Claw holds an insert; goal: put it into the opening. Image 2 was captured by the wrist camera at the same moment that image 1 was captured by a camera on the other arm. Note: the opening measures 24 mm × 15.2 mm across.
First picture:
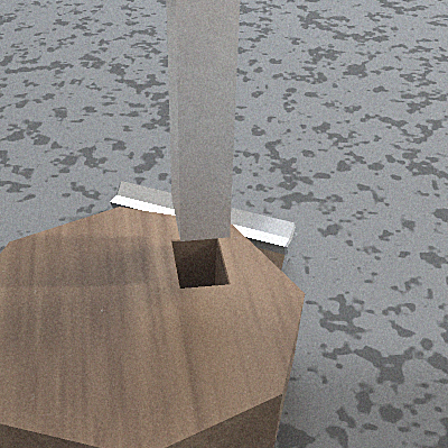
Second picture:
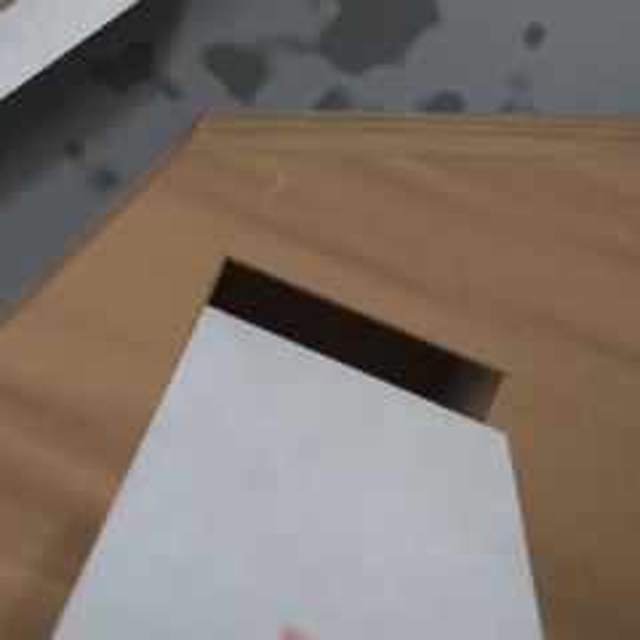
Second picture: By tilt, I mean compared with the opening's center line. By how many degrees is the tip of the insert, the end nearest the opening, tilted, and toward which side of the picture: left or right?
2.1° to the right

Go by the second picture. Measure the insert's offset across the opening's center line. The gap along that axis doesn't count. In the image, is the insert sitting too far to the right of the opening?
No

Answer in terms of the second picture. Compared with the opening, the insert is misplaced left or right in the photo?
Left
